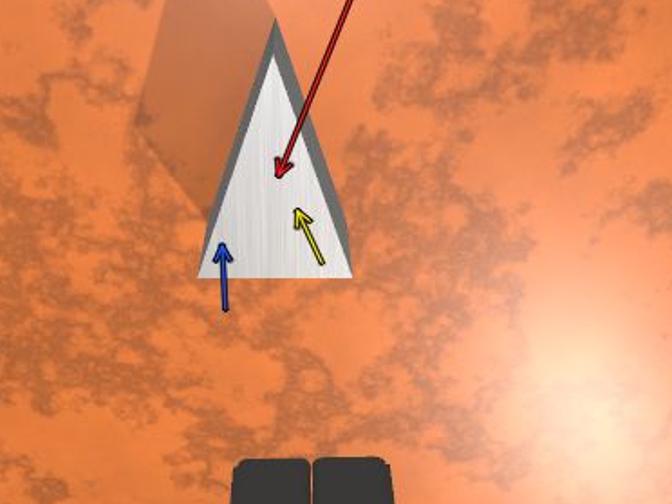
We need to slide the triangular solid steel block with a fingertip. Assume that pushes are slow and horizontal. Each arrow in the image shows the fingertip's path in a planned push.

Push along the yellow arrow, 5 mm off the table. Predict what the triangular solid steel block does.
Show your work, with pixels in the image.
The push goes from (322, 263) to (297, 211).
In the image, it goes mostly up.
The center of mass is at (275, 184). Projected to the push's height, it's at (276, 166).
The push's line passes through the center of mass.
Pushing up, through the center of mass, slides it with almost no turn.
Answer: It slides along with almost no turn.
